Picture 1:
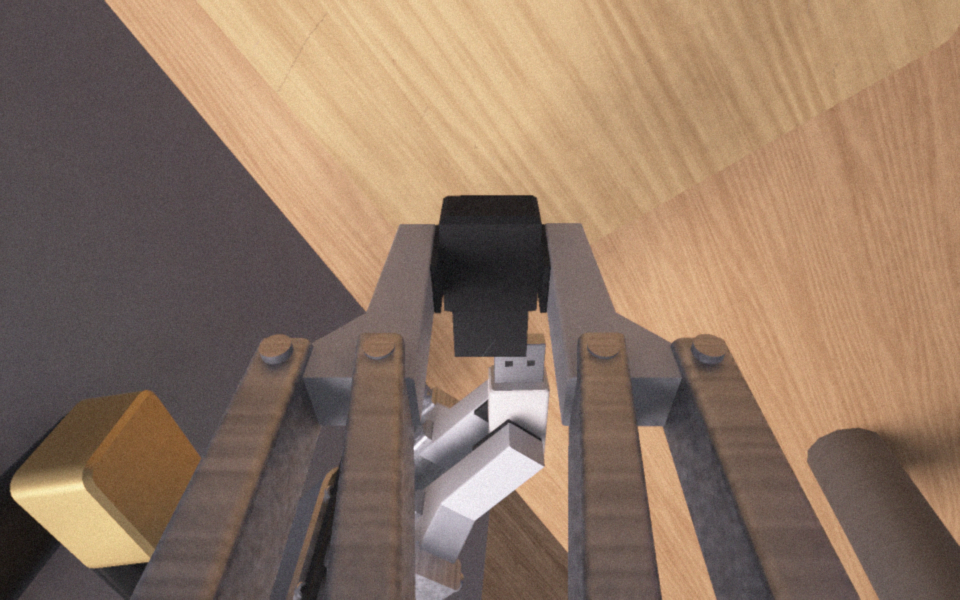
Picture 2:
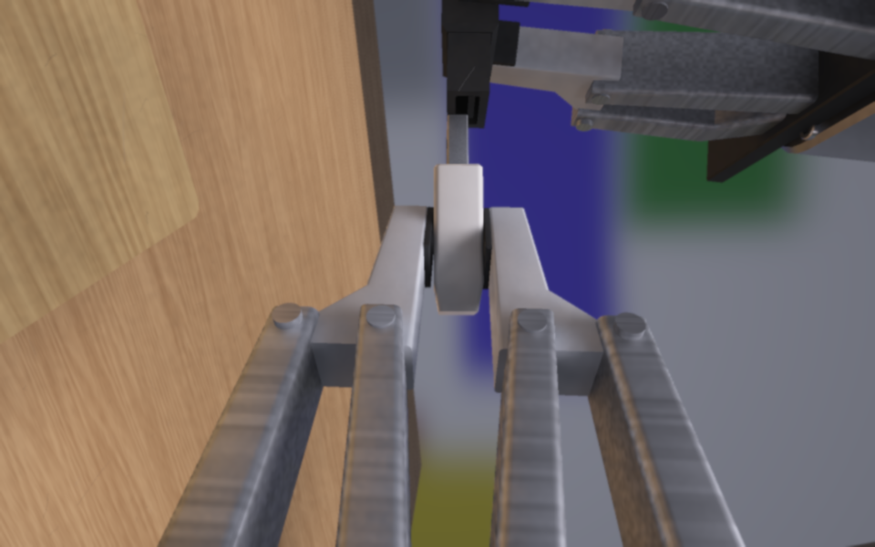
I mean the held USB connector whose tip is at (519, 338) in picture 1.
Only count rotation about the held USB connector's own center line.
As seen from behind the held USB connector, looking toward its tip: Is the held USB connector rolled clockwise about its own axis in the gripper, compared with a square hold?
yes
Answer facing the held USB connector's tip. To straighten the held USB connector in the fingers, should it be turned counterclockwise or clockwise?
clockwise
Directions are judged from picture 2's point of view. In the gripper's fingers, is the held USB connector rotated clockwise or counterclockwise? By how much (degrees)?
2 degrees clockwise
